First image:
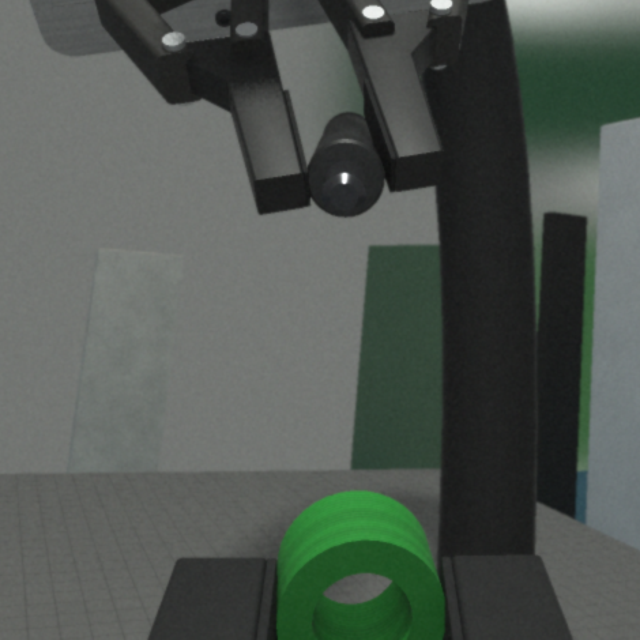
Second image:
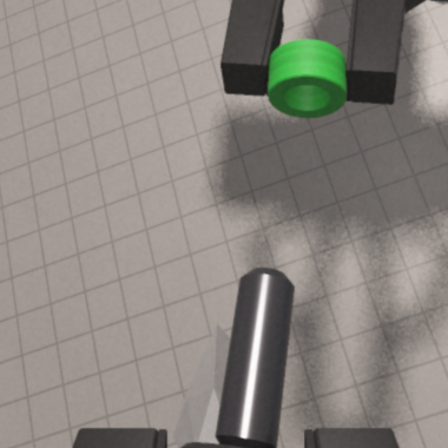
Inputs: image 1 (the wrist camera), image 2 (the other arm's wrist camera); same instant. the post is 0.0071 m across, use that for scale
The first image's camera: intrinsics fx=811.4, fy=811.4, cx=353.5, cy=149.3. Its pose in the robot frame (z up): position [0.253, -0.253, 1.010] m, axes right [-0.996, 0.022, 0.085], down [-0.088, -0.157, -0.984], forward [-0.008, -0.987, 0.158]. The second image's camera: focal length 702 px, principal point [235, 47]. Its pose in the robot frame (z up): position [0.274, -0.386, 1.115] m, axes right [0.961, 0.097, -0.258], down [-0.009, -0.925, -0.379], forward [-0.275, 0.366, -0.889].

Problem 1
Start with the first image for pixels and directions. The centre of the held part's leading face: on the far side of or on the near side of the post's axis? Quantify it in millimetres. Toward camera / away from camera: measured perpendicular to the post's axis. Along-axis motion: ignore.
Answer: Far side, 31 mm
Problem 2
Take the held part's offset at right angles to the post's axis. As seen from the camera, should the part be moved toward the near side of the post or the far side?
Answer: near
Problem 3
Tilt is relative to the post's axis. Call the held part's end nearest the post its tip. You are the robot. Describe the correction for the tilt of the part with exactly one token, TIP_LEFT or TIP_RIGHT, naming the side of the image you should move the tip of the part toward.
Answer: TIP_RIGHT
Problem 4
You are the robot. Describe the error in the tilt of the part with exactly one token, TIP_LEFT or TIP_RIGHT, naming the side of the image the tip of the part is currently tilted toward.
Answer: TIP_LEFT
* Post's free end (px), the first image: [343, 196]
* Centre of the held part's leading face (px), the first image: [353, 561]
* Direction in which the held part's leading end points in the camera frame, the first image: [-0.09, -0.11, 0.99]
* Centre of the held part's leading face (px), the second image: [307, 98]
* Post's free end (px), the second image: [268, 273]
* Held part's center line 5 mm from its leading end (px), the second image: [307, 77]
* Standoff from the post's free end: 47 mm
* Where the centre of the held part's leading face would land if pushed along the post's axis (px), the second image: [278, 338]
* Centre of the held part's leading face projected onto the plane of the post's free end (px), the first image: [354, 386]
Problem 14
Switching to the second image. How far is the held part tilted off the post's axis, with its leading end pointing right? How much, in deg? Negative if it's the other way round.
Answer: +5.1
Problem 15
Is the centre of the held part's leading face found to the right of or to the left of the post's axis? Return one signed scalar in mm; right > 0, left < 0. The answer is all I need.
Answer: +3
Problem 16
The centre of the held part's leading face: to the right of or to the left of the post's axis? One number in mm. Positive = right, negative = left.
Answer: +3
